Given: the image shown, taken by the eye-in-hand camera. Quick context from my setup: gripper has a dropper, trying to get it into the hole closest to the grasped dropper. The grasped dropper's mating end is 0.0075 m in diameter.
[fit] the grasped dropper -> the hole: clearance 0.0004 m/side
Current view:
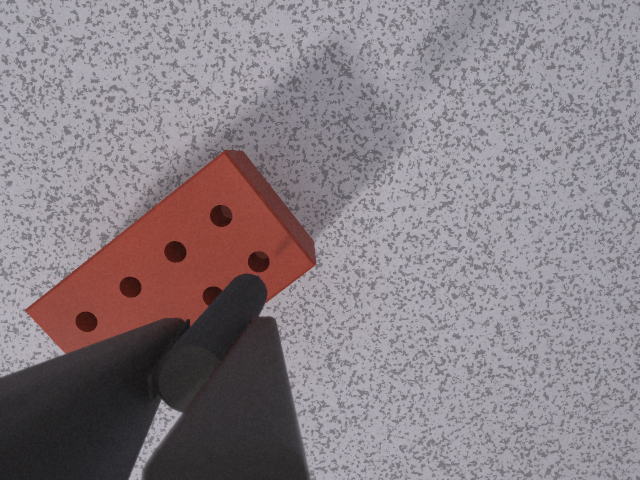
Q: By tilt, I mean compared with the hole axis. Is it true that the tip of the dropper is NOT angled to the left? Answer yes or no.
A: yes
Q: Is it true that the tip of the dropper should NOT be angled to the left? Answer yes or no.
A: no
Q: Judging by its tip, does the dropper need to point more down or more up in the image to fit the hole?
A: up
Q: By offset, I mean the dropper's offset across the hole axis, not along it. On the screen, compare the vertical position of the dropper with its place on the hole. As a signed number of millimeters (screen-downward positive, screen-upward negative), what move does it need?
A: -4 mm
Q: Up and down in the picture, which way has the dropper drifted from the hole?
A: Down
